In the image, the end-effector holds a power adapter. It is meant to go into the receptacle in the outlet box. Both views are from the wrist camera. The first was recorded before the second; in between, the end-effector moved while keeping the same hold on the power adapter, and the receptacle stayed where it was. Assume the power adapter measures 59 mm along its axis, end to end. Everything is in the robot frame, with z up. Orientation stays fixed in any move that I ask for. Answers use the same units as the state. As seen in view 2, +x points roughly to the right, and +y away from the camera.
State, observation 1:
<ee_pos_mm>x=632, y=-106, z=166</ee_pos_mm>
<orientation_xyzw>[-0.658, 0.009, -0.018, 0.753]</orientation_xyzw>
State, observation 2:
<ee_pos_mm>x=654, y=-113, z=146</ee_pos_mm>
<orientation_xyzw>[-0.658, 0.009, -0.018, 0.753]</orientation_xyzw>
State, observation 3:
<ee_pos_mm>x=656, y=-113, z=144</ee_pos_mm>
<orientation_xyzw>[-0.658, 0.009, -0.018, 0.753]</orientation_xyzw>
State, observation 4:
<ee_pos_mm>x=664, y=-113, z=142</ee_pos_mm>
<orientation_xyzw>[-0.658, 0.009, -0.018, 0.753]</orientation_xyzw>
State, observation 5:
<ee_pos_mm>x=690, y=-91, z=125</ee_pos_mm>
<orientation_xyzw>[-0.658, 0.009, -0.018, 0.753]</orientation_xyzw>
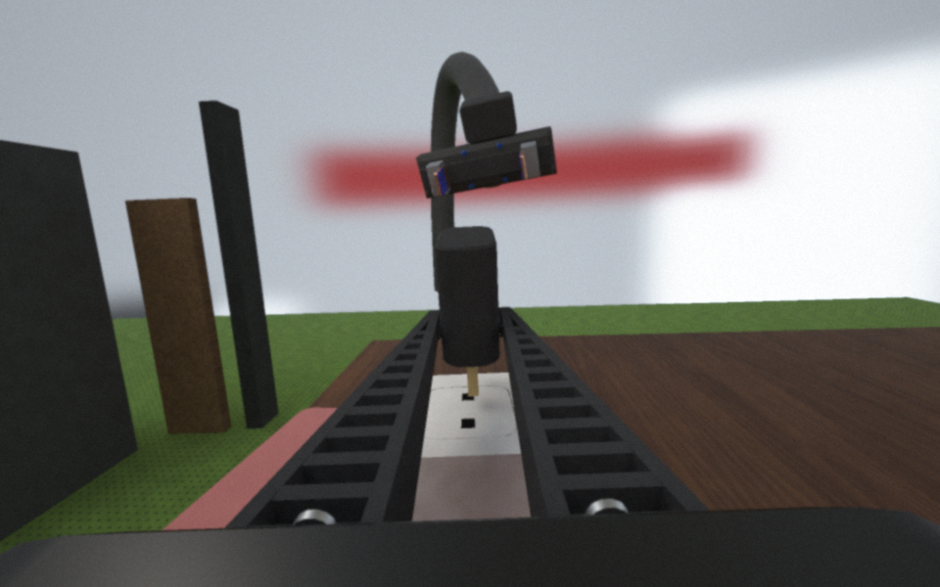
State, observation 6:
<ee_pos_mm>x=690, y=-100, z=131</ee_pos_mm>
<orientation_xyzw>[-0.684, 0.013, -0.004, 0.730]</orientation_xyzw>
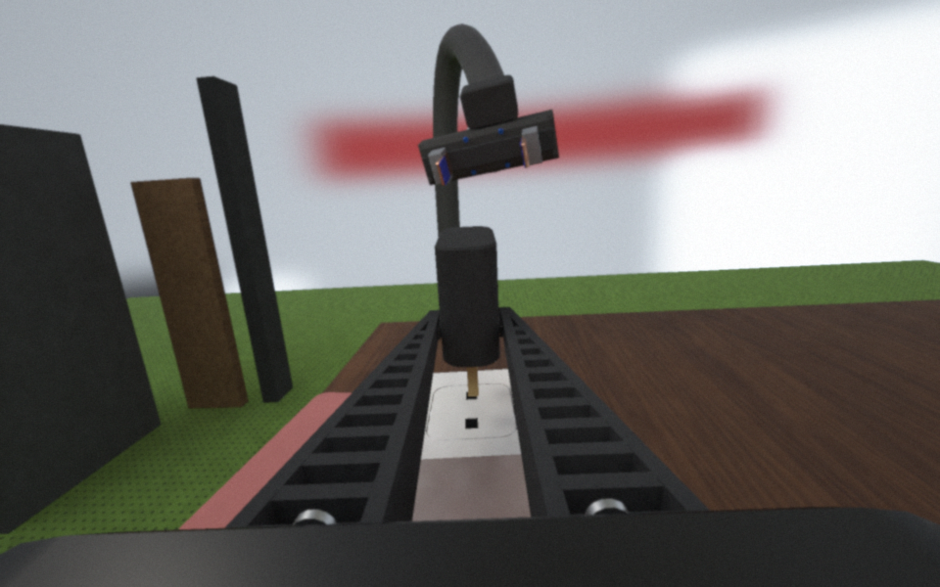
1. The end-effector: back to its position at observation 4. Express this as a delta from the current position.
x=-26, y=-13, z=11
